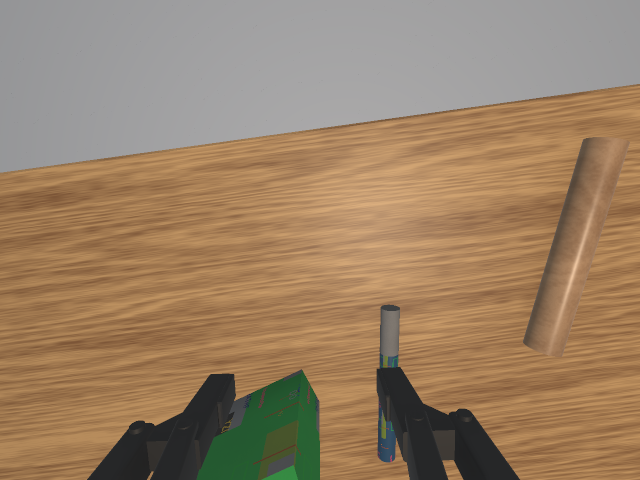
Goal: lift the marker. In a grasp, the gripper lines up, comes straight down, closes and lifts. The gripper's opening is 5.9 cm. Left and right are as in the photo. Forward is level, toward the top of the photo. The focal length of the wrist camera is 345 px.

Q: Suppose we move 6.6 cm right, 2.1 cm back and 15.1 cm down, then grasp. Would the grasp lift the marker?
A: Yes

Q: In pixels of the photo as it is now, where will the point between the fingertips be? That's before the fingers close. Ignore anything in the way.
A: [388, 307]
